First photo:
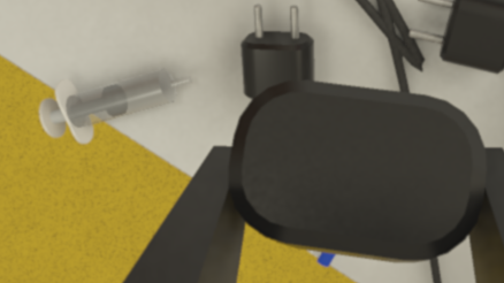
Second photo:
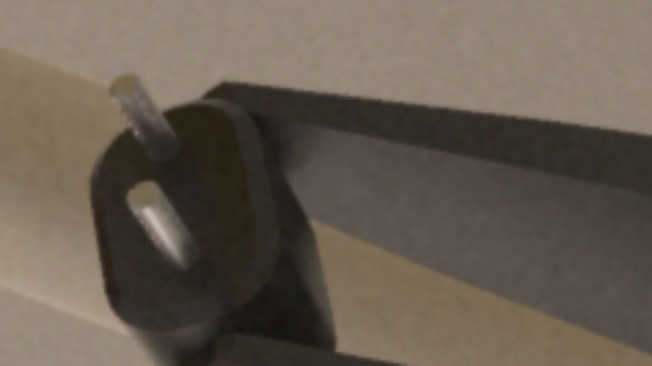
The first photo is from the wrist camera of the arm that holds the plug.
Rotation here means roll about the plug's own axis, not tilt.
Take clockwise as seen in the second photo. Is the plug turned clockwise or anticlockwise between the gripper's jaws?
Anticlockwise
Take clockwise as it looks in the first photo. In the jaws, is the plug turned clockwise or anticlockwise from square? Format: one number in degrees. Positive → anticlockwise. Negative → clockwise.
-7
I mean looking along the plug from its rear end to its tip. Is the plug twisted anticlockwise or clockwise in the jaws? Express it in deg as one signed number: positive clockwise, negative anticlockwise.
+7
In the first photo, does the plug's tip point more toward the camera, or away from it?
Away
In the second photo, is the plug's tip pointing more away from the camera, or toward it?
Toward
